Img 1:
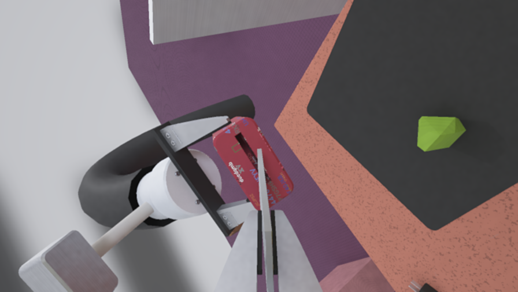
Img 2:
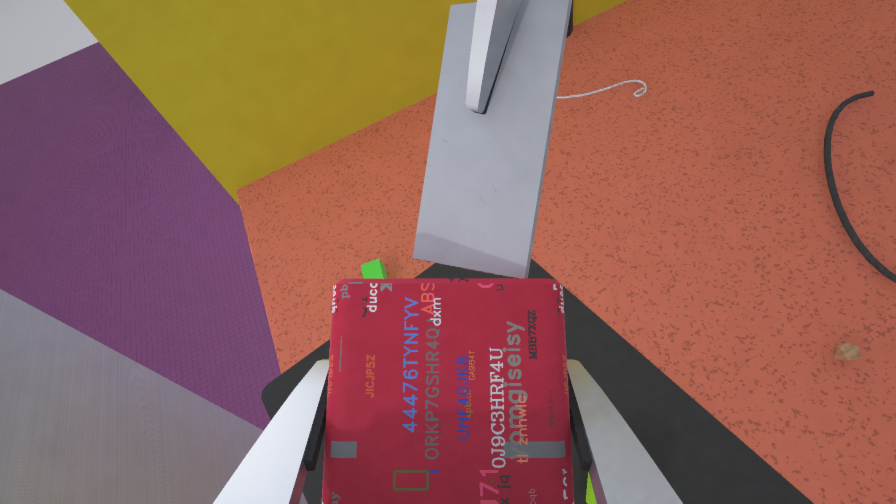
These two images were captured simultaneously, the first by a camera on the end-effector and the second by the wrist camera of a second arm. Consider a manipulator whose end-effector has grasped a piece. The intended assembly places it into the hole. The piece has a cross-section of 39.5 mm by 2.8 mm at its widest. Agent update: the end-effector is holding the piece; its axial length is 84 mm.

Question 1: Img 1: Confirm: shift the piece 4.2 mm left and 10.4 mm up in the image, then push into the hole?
No. Tilt the piece's rear end 7 degrees right and 15 degrees up in the image, pivoting on its tip. Twist it 28 degrees counterclockwise, as seen from its rear end. Then make that move, and push it straight in.
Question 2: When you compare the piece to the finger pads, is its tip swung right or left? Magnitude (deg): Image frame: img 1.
Left, 3 degrees
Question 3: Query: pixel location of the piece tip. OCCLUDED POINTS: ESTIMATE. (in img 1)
[260, 174]
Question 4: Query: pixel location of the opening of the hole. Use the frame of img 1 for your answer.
[253, 158]
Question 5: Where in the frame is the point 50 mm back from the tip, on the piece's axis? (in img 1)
[264, 218]
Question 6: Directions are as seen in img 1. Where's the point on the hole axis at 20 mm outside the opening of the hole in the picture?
[258, 163]
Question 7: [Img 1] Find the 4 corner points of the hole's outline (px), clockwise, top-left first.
[234, 136], [240, 132], [271, 180], [265, 184]
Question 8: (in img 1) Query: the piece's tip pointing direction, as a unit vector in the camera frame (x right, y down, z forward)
[-0.04, -0.37, 0.93]
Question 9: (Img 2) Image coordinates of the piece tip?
[466, 268]
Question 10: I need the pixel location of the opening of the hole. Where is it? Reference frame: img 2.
[431, 287]
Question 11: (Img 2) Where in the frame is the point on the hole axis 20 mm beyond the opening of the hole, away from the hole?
[432, 226]
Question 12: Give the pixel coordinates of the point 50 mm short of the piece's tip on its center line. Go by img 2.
[491, 110]
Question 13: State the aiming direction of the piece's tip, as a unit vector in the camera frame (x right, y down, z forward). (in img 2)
[-0.15, 0.99, 0.04]
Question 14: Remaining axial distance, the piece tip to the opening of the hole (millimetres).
5.5 mm
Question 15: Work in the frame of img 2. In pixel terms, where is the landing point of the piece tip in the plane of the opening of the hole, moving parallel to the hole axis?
[466, 286]
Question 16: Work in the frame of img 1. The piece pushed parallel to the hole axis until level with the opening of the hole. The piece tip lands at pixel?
[259, 173]
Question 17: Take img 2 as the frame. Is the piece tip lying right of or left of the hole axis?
Right
